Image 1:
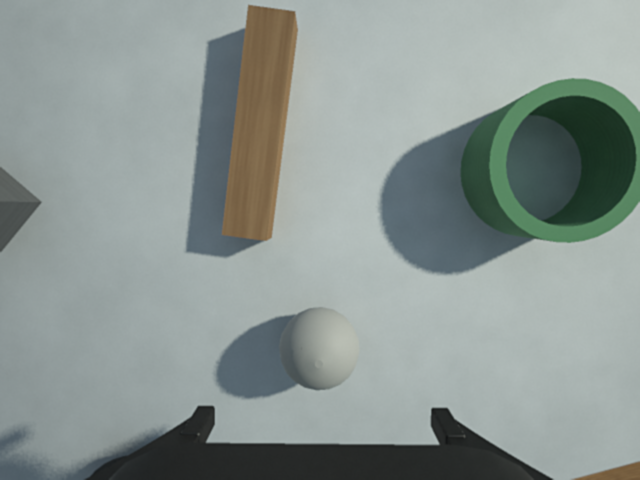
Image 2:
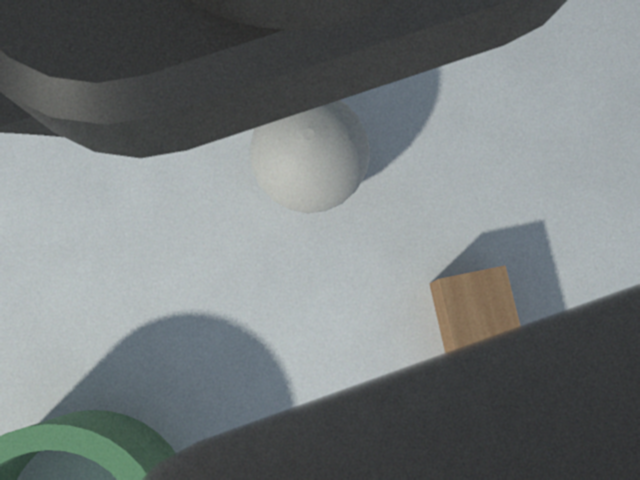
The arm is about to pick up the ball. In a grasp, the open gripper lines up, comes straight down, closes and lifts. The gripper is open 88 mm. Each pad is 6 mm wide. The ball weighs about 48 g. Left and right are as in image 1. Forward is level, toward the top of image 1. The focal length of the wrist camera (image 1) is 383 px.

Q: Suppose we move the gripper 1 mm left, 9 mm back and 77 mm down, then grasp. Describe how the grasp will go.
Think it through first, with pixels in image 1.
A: Open fingertips: (248, 360) and (392, 361)
Their height above the table: 50 mm
Way in: clear.
The fingers overlap it by 3 mm from their tips.
They meet a corner or a slope.
That's too steep for friction to hold.
Answer: It slips out of the fingers as they lift.

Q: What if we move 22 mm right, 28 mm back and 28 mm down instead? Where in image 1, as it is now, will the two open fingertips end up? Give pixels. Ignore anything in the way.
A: (278, 439) and (459, 441)

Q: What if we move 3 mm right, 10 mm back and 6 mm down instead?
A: (226, 430) and (433, 432)

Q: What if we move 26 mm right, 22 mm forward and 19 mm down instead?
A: (283, 345) and (477, 347)
